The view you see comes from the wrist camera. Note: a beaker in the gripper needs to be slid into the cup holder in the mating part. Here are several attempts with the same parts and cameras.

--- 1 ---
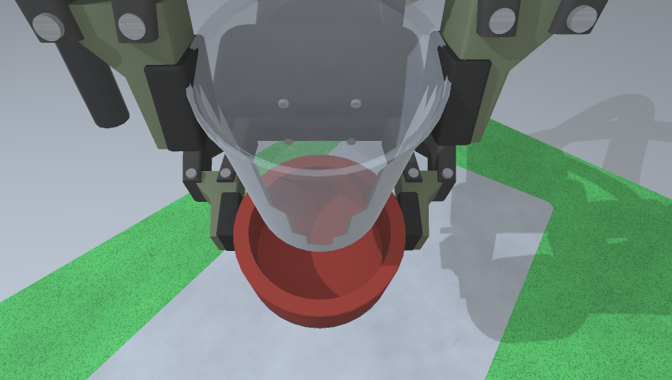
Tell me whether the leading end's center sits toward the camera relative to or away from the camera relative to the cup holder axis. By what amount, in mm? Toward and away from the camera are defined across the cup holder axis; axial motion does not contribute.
Away, 4.8 mm
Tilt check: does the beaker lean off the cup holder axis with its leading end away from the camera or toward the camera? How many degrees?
0°

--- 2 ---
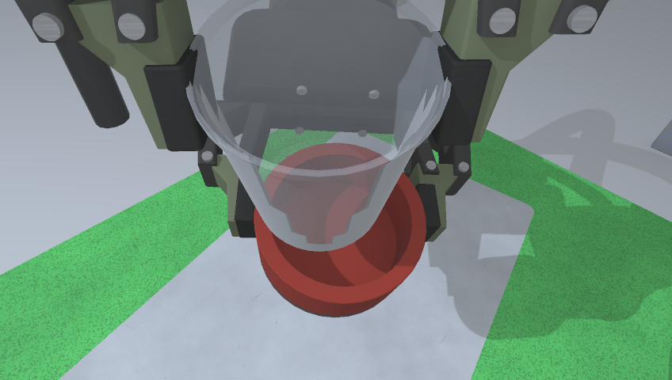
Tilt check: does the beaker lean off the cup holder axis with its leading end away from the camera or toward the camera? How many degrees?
Away, 1°

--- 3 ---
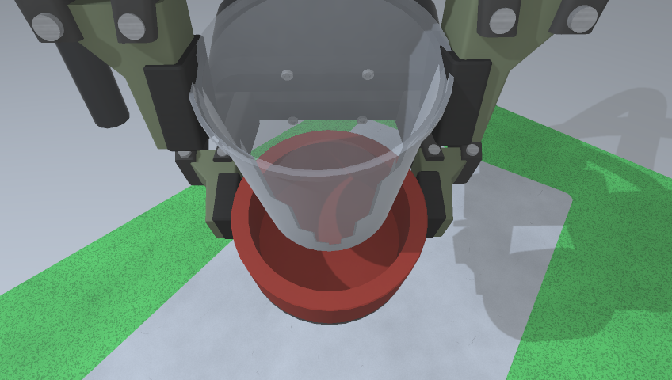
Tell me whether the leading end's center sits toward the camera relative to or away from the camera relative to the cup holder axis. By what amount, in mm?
Away, 6.5 mm
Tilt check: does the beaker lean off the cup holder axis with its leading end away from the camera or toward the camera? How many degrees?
0°

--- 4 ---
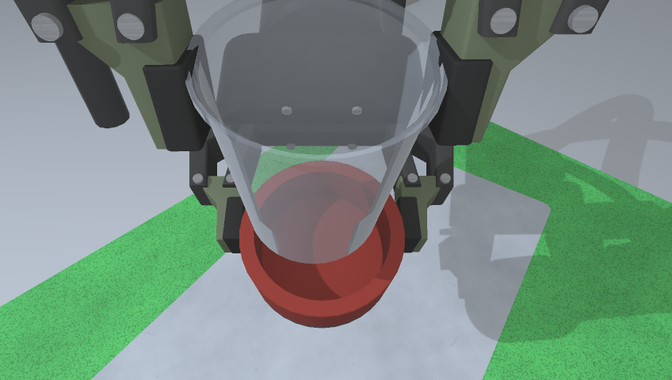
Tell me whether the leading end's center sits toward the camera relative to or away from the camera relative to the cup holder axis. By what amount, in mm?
Toward, 0.9 mm
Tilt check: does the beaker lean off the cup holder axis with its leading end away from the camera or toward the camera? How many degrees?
Toward, 6°

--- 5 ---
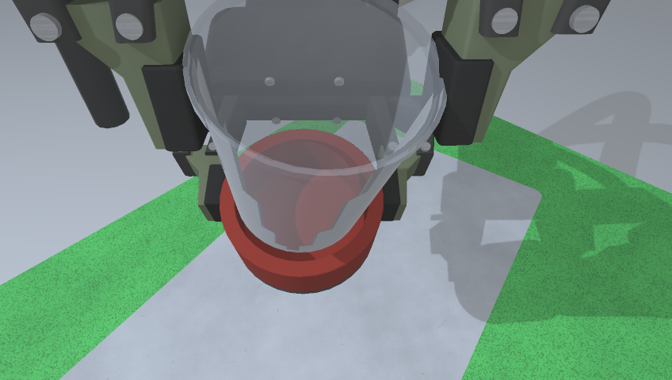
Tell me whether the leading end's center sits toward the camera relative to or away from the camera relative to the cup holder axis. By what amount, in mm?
Toward, 10.5 mm

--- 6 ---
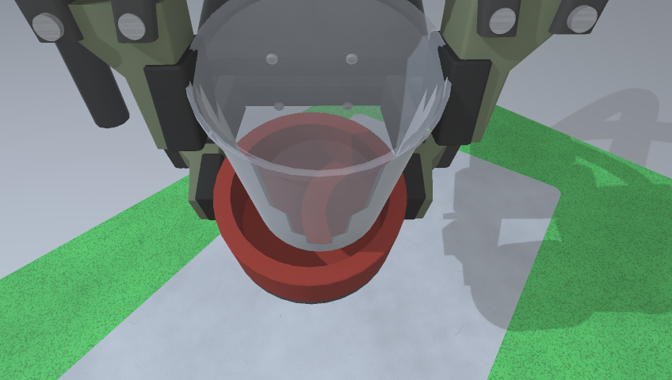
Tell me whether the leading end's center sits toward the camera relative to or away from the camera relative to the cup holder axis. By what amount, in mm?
Toward, 1.2 mm
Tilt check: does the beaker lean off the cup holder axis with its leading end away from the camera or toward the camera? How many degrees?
0°

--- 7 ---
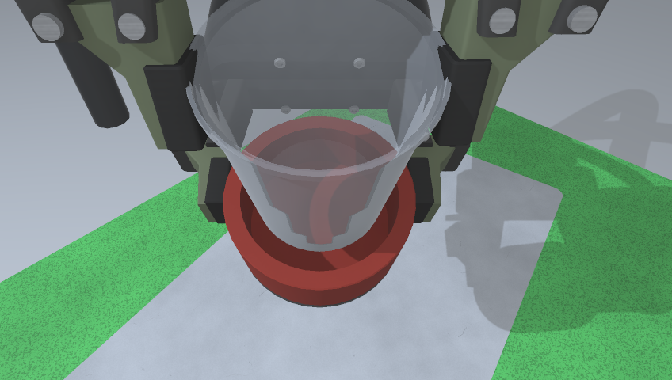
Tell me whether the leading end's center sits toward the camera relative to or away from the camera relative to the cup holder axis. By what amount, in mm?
0.0 mm
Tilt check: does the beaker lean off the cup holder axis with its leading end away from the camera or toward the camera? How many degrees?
0°

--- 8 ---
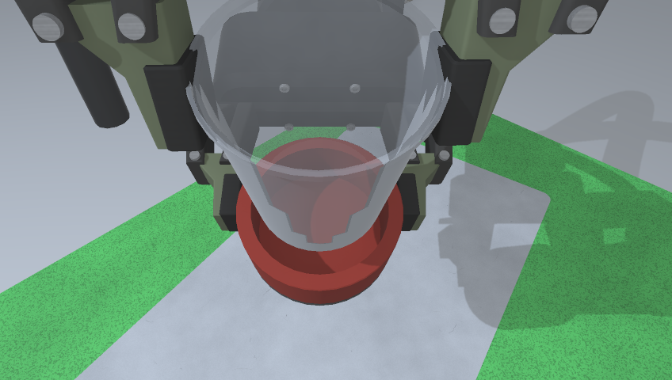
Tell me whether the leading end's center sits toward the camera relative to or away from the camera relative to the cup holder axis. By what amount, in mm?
Toward, 4.5 mm
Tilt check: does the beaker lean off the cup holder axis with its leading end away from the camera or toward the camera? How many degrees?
0°
